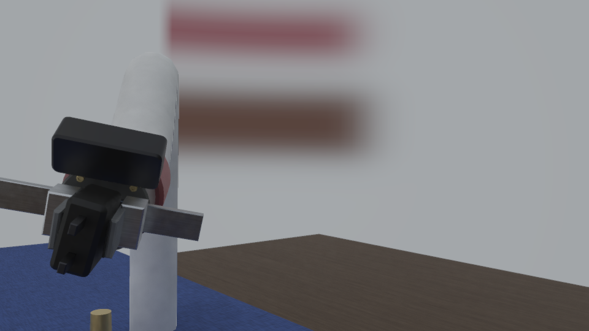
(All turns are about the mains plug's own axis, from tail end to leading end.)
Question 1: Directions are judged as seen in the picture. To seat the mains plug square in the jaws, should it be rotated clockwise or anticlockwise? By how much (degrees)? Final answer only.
6° anticlockwise
